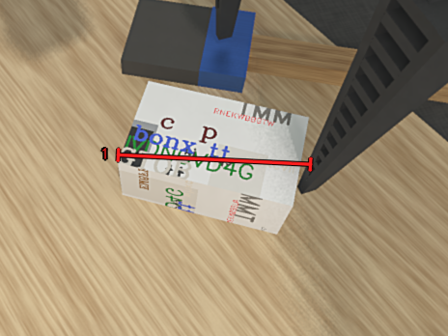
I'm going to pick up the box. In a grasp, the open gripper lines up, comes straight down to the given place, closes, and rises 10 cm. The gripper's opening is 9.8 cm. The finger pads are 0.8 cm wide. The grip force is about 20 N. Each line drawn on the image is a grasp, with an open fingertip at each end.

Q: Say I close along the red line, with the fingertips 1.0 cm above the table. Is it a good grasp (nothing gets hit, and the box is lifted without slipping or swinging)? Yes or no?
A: Yes
